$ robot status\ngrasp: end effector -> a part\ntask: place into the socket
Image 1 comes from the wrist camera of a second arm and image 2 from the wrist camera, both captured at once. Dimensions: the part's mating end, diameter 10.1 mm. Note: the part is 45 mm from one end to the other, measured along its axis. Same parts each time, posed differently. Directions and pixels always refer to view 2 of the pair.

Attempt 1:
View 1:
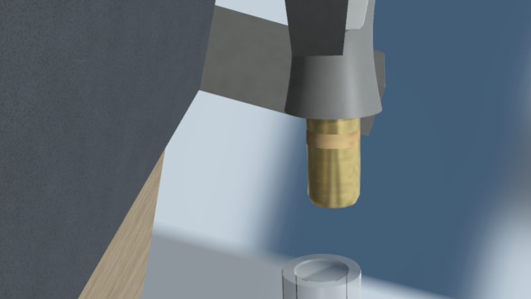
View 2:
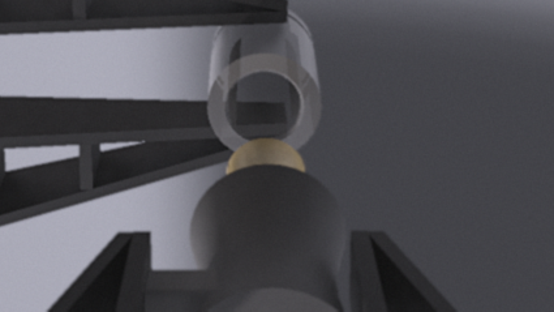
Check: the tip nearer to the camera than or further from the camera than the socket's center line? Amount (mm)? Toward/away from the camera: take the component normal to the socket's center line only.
Further, 3 mm
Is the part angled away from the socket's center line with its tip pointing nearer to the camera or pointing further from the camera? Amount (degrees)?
0°
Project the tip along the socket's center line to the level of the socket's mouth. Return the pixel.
[264, 124]
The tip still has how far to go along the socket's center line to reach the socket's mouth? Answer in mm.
15 mm

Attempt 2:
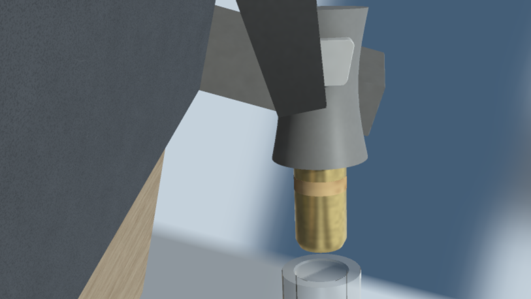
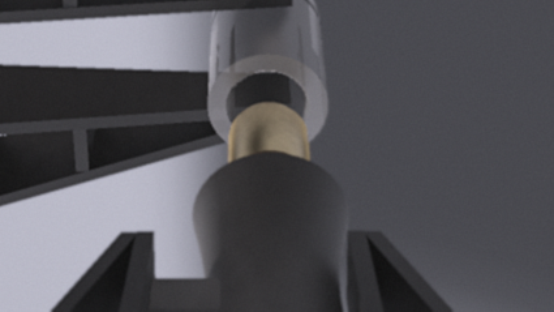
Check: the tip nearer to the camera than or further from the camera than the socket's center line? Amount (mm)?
0 mm
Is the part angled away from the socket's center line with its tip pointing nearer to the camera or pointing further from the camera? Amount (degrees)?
0°
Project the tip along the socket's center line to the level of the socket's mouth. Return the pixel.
[267, 106]
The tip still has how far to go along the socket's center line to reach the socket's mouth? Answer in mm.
6 mm
